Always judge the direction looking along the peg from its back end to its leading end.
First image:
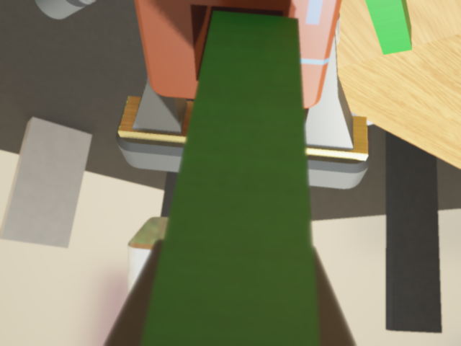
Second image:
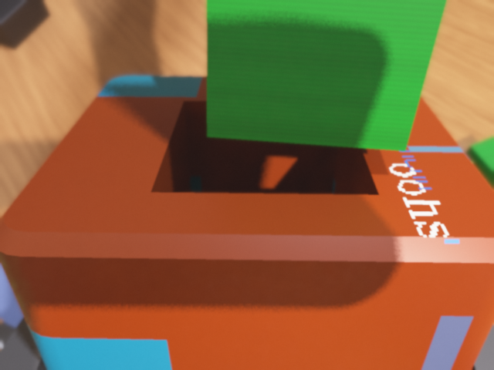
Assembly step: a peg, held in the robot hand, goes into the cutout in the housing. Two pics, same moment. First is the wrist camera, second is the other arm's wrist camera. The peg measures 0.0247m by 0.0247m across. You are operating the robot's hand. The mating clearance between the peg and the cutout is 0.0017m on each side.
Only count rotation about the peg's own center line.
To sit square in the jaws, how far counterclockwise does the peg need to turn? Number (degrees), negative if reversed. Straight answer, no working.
2
